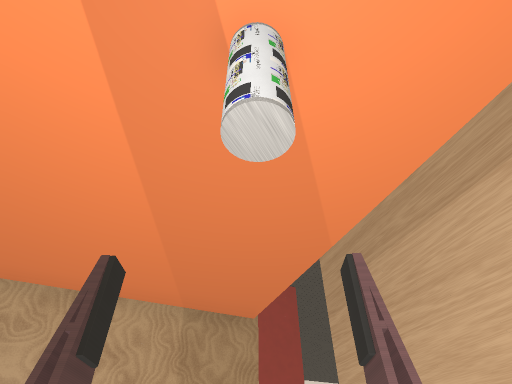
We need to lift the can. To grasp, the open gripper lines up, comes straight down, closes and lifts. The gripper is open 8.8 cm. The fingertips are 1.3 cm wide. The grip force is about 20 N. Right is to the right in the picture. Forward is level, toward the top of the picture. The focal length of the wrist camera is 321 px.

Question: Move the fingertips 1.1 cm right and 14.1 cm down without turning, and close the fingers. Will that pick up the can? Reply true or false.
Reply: false

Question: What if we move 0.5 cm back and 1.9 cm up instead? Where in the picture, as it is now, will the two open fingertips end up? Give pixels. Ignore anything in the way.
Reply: (111, 316) and (349, 314)

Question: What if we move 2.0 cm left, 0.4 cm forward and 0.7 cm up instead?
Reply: (60, 274) and (295, 272)

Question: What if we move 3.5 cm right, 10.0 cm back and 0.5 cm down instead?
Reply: (226, 335) and (364, 334)

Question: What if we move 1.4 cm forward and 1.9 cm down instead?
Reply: (123, 204) and (341, 202)

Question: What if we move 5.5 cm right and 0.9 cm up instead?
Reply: (260, 283) and (492, 282)

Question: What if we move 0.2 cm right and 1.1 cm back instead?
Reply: (135, 277) and (343, 275)

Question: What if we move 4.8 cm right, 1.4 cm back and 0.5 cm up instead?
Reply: (243, 290) and (454, 289)

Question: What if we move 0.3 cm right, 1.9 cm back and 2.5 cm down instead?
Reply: (152, 238) and (330, 236)
